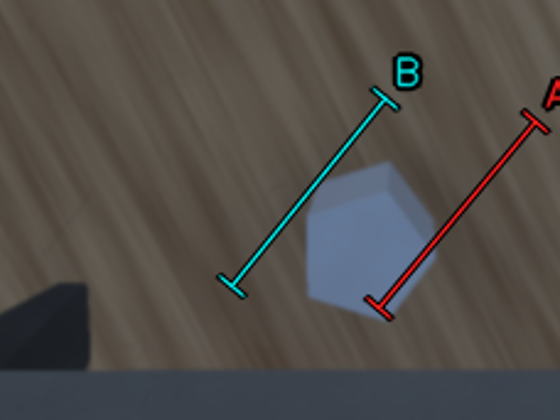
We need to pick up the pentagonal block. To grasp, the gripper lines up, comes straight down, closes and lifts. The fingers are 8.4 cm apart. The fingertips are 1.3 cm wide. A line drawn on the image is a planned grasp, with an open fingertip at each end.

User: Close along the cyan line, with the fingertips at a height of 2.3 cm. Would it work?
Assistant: No
